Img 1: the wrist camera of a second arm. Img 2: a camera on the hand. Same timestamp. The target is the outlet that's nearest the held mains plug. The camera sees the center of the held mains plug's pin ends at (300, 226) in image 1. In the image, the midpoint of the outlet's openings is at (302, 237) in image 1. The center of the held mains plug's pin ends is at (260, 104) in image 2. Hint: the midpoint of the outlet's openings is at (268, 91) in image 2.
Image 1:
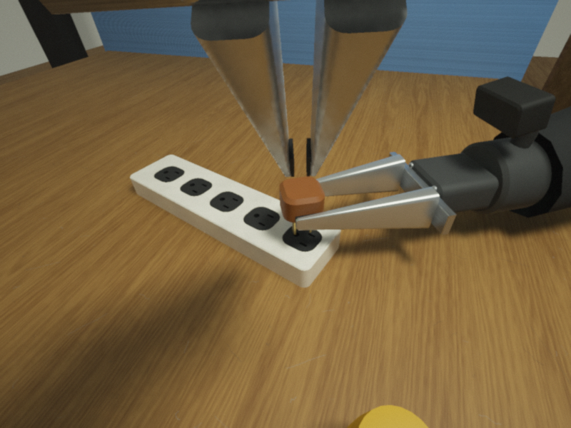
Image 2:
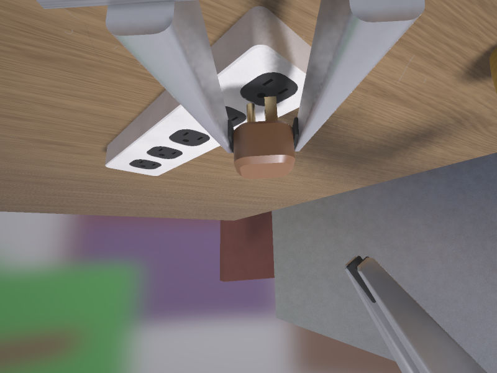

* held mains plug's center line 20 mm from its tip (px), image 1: (300, 208)
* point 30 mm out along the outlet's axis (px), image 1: (302, 209)
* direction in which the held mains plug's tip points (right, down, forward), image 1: [0.01, 0.74, 0.67]
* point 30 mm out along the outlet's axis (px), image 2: (270, 139)
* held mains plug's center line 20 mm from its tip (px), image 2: (262, 136)
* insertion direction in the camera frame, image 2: [-0.02, -0.97, 0.24]
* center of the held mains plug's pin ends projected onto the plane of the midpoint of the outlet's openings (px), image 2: (260, 92)
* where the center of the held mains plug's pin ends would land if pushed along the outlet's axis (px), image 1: (300, 233)
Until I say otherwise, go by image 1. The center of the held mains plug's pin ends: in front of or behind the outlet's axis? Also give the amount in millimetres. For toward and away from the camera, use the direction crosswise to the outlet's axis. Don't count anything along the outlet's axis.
4.4 mm behind
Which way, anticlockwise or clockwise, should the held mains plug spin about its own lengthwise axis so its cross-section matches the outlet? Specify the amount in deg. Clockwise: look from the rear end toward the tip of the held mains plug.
43.4° anticlockwise
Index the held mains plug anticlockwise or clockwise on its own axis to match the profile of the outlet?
anticlockwise
